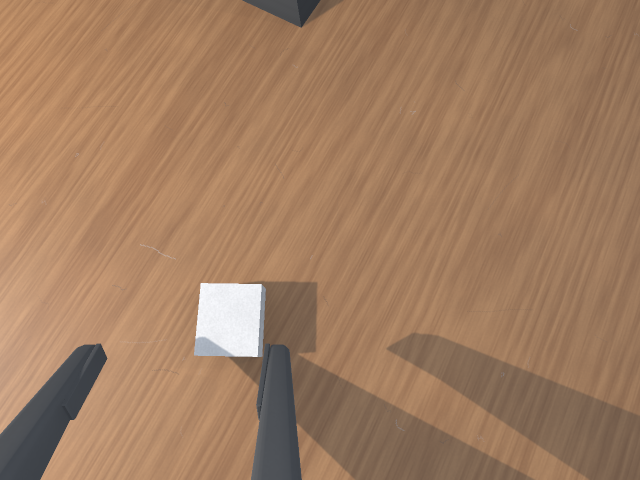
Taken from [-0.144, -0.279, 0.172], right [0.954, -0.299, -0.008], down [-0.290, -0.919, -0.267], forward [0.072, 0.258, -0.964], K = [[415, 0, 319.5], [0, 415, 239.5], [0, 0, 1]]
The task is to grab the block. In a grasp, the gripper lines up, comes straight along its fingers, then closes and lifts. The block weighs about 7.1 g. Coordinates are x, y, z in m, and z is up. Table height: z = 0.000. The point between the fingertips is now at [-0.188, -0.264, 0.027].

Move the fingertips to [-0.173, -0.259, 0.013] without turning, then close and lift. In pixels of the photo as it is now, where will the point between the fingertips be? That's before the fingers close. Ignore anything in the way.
[233, 326]

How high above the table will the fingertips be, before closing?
0.013 m

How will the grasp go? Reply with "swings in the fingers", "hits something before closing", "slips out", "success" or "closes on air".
success
